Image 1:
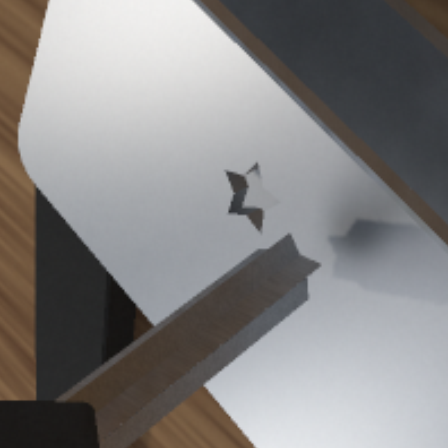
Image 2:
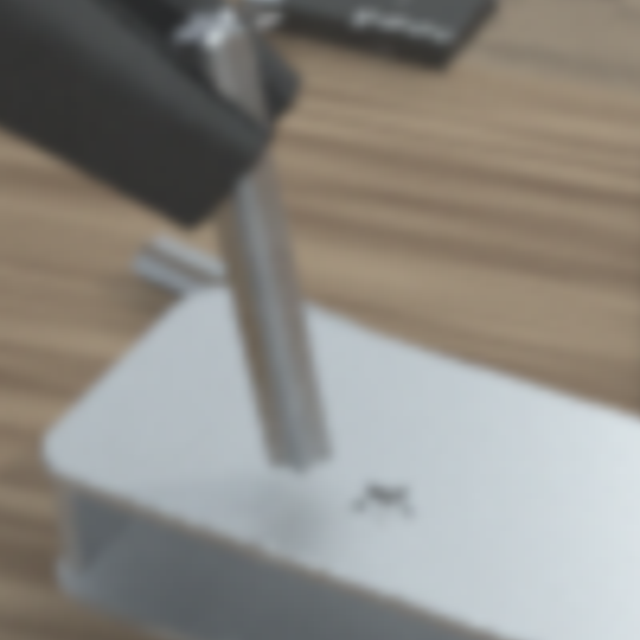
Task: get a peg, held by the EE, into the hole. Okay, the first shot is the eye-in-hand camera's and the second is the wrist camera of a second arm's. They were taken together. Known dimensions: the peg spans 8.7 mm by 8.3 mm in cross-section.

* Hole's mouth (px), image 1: [250, 196]
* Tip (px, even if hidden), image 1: [291, 265]
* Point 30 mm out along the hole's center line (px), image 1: [66, 285]
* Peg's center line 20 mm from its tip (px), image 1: [189, 344]
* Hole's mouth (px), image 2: [383, 503]
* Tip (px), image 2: [302, 460]
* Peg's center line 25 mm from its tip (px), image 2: [269, 307]
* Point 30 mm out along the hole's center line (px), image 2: [387, 325]
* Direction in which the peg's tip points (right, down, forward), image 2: [0.09, 0.75, 0.66]
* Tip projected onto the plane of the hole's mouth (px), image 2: [302, 483]
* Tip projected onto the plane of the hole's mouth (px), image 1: [316, 252]

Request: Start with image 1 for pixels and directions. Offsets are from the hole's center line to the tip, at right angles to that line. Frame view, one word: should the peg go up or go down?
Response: up

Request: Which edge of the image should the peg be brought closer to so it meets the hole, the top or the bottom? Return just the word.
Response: top

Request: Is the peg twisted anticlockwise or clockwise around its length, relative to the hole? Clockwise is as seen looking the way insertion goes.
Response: Anticlockwise

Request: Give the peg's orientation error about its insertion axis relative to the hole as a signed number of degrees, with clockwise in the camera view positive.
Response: -13.3°

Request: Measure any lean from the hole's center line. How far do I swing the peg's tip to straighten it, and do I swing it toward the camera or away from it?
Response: 5.5°, toward the camera

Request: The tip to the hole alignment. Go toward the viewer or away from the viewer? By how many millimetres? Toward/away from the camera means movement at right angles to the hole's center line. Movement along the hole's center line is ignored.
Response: 6.1 mm away

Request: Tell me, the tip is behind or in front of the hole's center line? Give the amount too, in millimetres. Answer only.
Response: 6.1 mm in front

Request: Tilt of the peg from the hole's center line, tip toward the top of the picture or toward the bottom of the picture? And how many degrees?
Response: 6.8 degrees up
